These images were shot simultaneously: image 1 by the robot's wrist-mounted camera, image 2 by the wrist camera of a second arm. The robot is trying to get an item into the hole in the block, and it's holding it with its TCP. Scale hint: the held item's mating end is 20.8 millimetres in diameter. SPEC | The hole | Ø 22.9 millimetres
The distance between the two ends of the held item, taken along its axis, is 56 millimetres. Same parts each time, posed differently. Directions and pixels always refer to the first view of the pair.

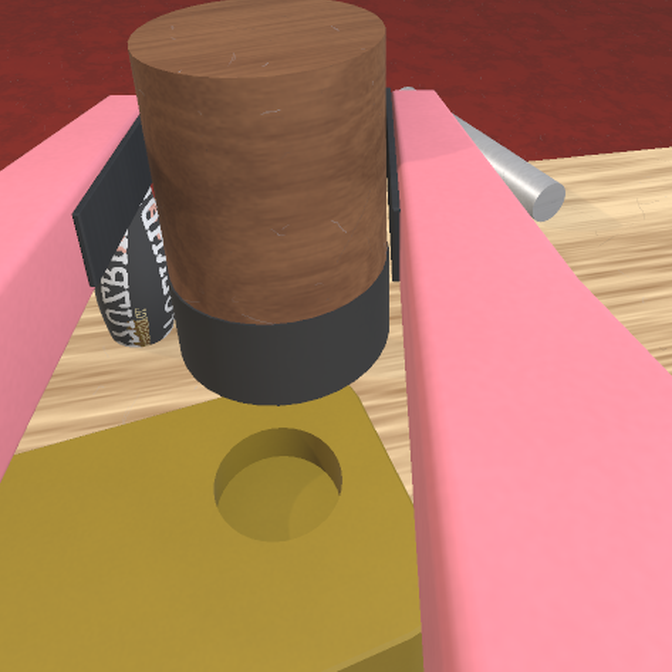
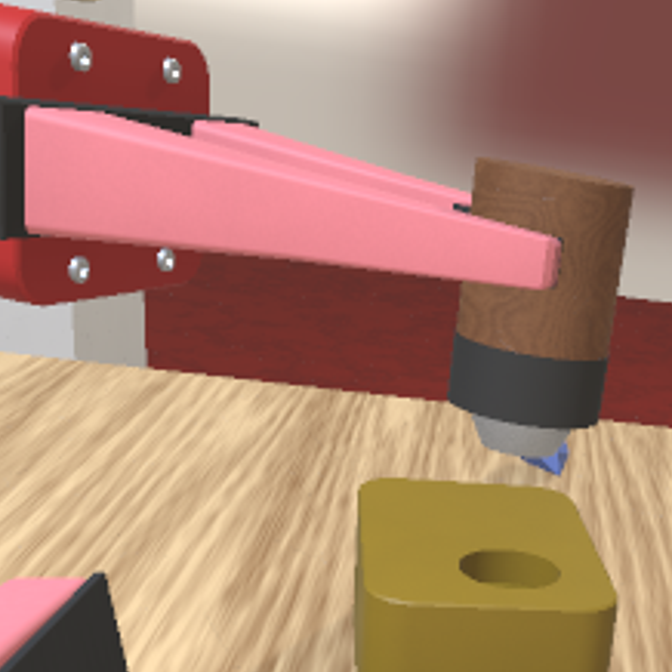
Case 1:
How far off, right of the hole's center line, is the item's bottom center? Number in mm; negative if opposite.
2
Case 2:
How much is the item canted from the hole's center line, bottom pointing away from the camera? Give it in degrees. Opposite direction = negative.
-2
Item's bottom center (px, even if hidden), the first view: x=289, y=365
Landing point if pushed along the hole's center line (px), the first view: x=290, y=481
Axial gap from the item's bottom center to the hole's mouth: 29 mm

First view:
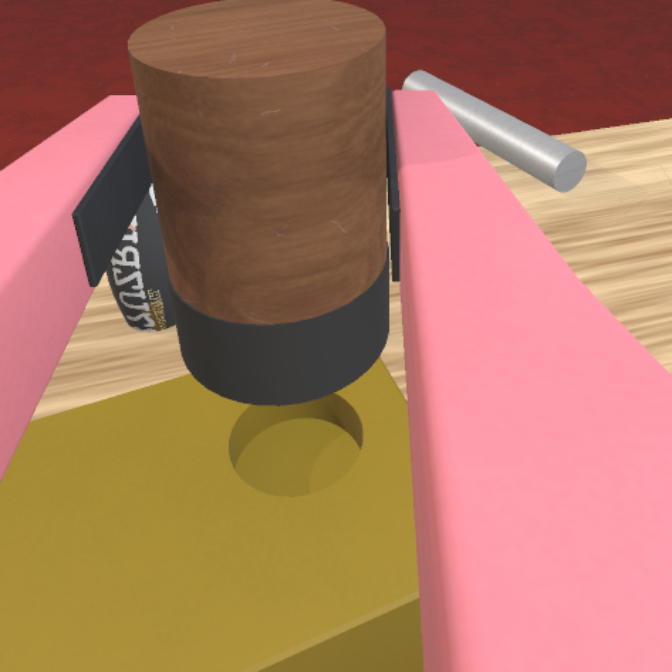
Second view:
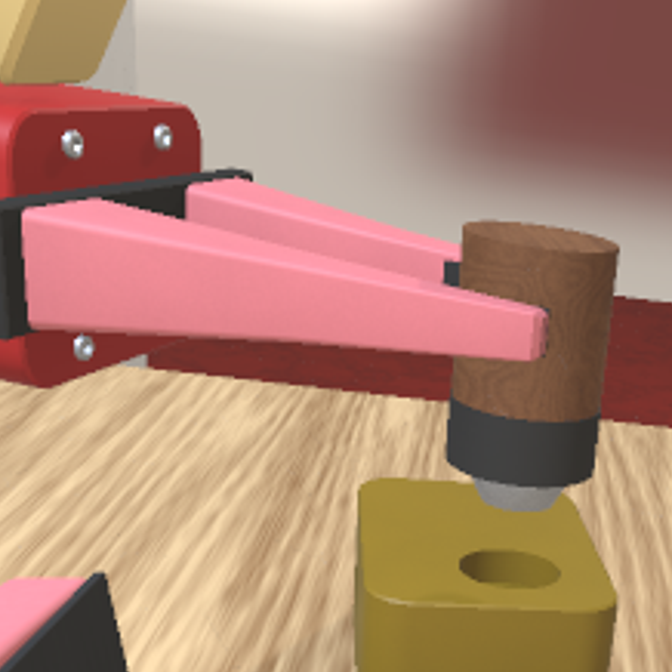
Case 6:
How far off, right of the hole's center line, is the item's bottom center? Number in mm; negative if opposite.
0
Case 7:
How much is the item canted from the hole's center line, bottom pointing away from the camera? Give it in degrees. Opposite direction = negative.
0
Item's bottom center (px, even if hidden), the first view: x=289, y=365
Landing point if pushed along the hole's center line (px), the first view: x=296, y=436
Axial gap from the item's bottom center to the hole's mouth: 16 mm
